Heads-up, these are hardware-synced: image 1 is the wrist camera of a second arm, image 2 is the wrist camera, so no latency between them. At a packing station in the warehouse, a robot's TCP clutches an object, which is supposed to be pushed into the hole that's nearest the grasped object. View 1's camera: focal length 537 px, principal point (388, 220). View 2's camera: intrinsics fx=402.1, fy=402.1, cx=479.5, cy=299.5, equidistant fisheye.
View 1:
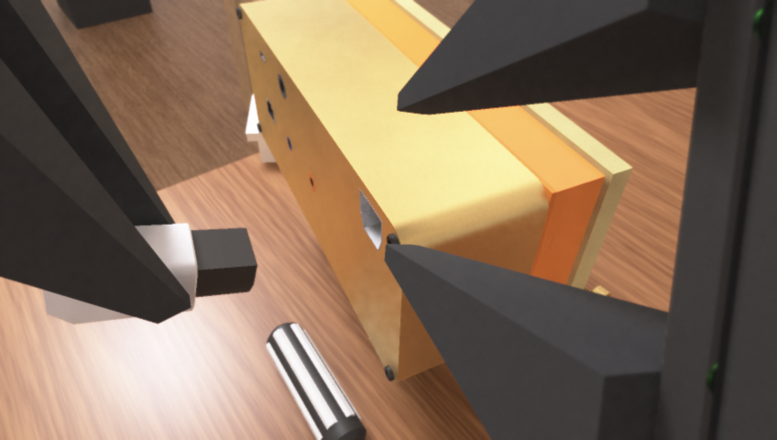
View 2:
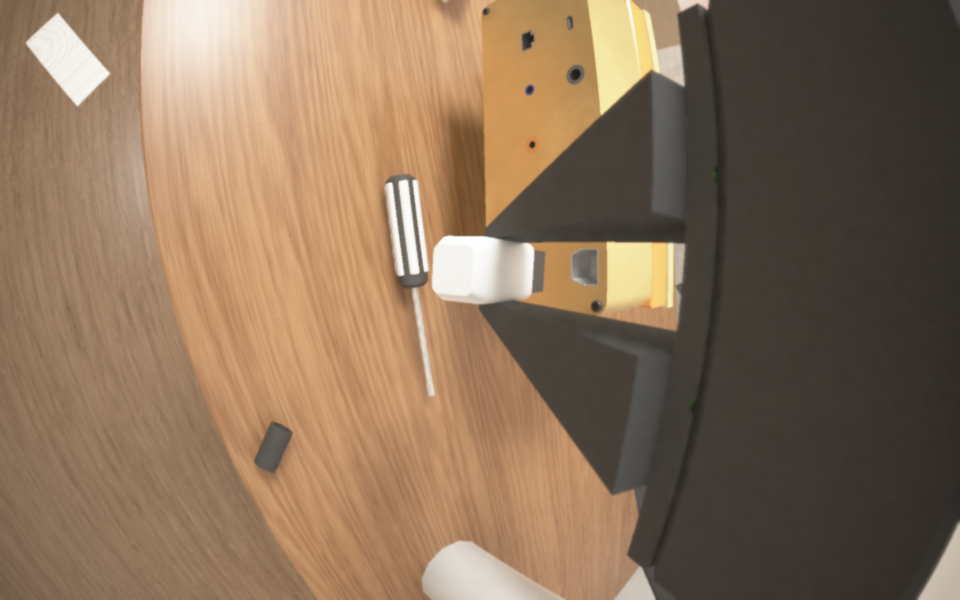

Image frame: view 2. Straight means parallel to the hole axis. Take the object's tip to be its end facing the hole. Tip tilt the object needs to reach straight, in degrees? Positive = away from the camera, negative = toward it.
-16°
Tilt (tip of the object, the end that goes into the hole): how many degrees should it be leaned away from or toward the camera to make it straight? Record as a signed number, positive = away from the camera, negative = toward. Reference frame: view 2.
-16°
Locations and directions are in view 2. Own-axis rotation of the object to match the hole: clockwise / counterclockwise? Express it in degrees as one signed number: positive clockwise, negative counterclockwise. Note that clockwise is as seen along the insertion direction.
-3
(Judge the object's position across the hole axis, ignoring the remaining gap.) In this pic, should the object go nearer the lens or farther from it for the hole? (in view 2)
Nearer
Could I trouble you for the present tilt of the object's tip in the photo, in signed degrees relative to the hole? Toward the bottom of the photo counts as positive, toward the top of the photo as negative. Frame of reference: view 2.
+2°
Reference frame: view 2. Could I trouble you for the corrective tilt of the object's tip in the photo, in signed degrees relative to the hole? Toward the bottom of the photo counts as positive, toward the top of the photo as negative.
-2°
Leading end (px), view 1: (249, 262)
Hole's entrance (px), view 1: (370, 222)
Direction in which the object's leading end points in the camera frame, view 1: [0.88, -0.04, 0.46]
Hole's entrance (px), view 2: (584, 266)
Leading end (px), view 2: (528, 270)
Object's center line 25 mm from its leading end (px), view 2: (499, 270)
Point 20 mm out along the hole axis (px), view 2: (560, 267)
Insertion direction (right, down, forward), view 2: [0.74, -0.09, 0.67]
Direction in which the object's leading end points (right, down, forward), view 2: [0.53, -0.06, 0.85]
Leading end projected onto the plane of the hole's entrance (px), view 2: (583, 268)
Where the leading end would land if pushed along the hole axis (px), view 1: (371, 224)
